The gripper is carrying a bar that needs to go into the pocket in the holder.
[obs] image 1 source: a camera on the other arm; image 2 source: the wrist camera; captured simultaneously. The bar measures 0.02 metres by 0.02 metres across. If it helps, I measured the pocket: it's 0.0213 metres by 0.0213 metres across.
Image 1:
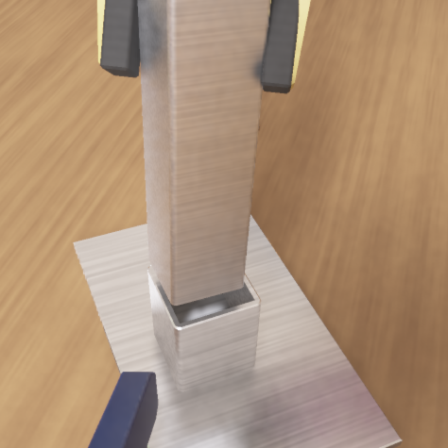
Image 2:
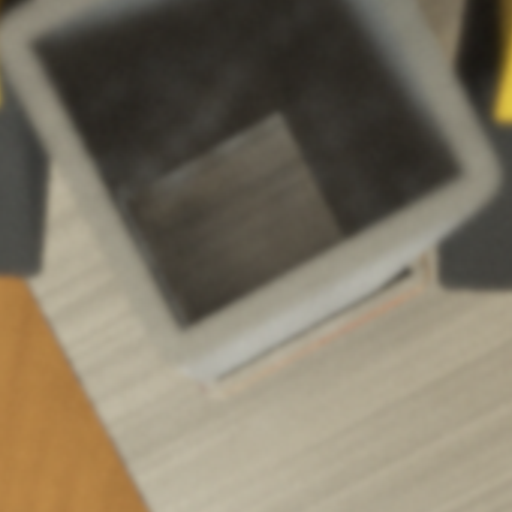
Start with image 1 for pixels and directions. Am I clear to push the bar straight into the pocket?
No. Swing the bar's top 4° to the near side, pivoting on its tip. Shift the bar 2.0 mm right and 0.9 mm to the far side. Then slide it straight in.

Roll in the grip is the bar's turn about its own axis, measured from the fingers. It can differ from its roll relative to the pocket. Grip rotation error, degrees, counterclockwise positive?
+30°

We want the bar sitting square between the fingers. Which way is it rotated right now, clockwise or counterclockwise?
Right now it's rotated counterclockwise, by 30°.

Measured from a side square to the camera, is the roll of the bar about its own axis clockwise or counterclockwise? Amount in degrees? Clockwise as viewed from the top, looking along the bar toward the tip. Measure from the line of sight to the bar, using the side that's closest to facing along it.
Counterclockwise, 22°
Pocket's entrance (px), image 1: x=203, y=283
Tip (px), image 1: x=195, y=271
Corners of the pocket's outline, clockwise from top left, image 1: x=153, y=267, x=224, y=248, x=255, y=300, x=179, y=323
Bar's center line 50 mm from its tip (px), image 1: x=199, y=98
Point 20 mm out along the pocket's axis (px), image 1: x=202, y=229
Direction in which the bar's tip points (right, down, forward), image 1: [-0.05, 0.73, 0.68]
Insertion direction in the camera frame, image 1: [-0.02, 0.69, 0.72]
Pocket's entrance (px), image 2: x=262, y=228
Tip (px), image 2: x=241, y=240
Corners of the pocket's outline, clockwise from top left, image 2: x=111, y=181, x=310, y=69, x=413, y=274, x=216, y=381
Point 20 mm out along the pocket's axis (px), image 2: x=260, y=224
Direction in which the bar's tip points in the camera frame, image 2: [0.04, -0.17, 0.99]
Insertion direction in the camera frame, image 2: [0.06, -0.23, 0.97]
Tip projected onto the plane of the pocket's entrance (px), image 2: x=242, y=240
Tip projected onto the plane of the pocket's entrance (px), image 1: x=195, y=286
